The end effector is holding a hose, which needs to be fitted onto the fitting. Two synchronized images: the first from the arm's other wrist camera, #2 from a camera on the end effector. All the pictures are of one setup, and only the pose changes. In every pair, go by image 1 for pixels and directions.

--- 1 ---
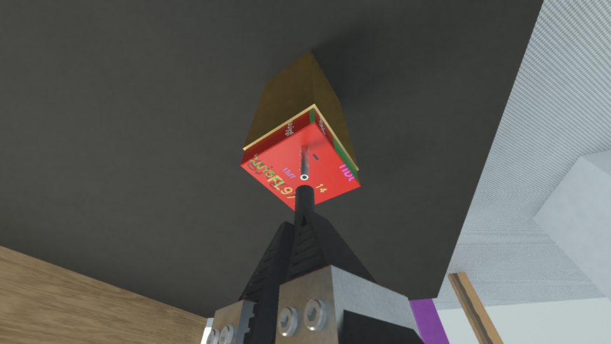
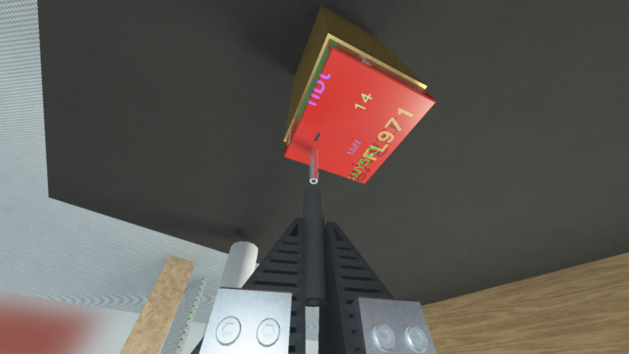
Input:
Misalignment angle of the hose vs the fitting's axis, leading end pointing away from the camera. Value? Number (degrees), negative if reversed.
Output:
0

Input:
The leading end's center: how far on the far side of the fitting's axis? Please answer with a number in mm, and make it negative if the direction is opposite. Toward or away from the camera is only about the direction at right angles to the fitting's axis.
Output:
0
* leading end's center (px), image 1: (304, 190)

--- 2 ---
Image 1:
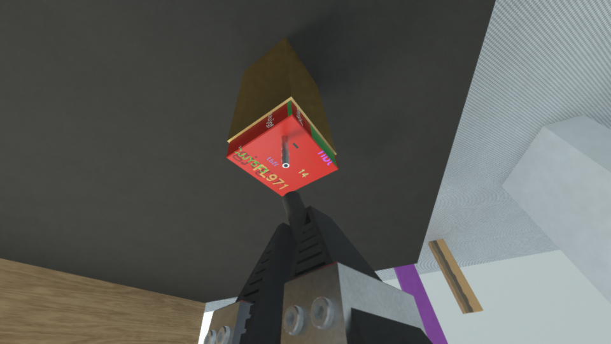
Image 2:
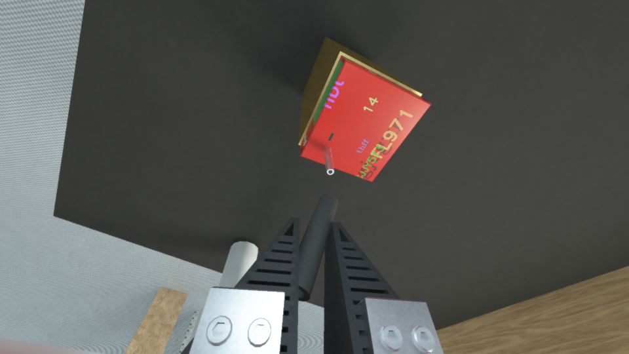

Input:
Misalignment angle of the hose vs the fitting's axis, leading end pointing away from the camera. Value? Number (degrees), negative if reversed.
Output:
14

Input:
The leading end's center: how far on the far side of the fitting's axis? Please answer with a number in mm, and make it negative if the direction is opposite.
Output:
-2
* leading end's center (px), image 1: (291, 198)

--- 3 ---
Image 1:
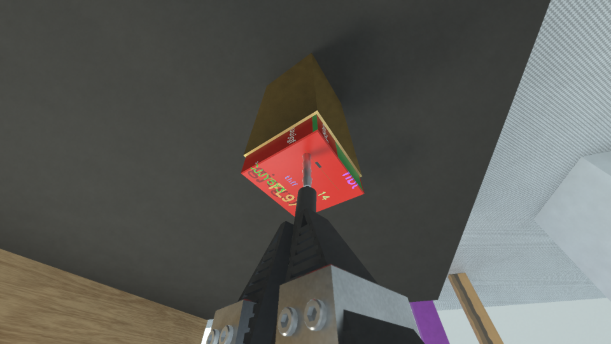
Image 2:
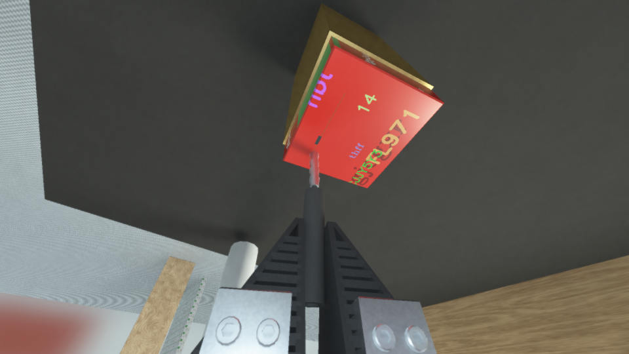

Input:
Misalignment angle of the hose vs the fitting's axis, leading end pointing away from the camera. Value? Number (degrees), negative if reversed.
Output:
5

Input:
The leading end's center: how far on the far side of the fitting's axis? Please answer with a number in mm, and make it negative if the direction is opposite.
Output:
0
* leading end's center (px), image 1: (307, 192)
